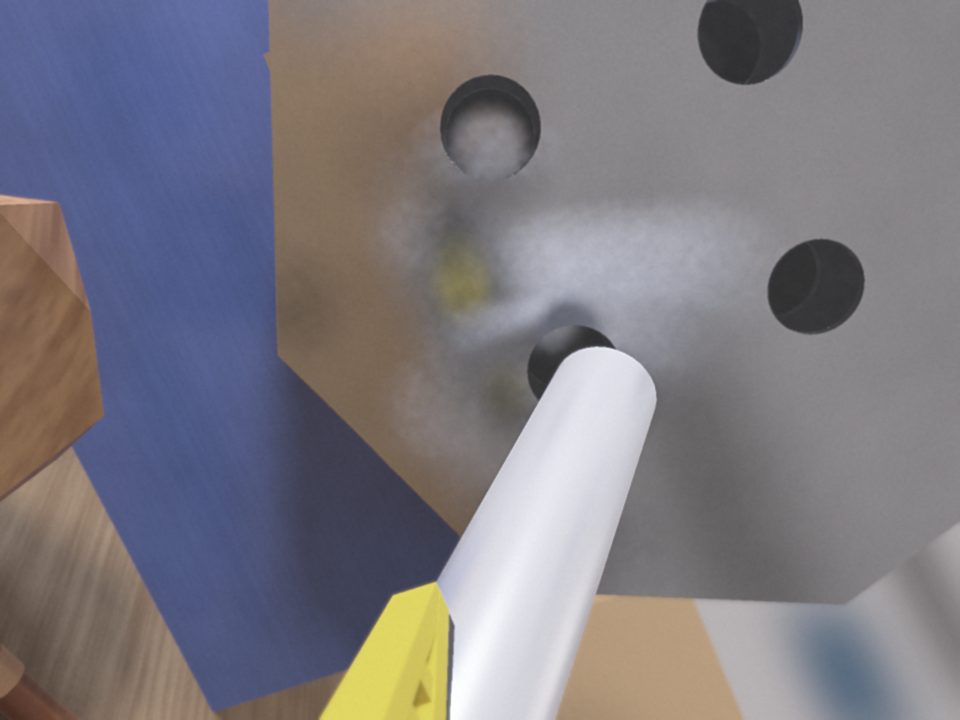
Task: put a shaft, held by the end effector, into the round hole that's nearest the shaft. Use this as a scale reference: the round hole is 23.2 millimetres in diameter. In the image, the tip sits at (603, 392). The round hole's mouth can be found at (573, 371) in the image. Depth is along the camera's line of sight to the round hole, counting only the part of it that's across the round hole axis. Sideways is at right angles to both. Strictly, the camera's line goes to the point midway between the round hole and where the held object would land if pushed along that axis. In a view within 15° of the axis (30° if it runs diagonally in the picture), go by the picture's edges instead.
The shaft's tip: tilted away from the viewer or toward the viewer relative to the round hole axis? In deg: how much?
5 degrees toward

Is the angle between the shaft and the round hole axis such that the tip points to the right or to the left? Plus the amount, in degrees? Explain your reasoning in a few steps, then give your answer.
Tip at (603, 392)
50 mm back along its center line: (527, 566)
If it were straight, that would be at (662, 497)
The difference has a component of 155.3 px to the left
At about 6.96 px/mm, that's 155.3 / 6.96 = 22.3 mm
Its tail end leans asin(22.3 / 50) = 26° that way, so its tip points to the right
Answer: 26 degrees right

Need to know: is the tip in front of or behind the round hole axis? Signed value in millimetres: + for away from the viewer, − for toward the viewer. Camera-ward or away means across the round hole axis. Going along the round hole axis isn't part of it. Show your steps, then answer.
Tip at (603, 392), round hole at (573, 371)
Gap along the axis ≈ 29.9 mm
Pushed straight in, it lands at (584, 358)
Its miss has a component of 7.0 px toward the viewer
Scale that way ≈ 3.9 px/mm
Offset = 7.0 / 3.9 = 1.8 mm
Answer: -1.8
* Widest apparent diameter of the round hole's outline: 94 px
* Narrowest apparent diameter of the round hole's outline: 89 px
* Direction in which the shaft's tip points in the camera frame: [0.37, -0.48, 0.80]
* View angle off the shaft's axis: 34 degrees
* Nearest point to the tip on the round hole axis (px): (591, 408)
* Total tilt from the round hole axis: 27 degrees
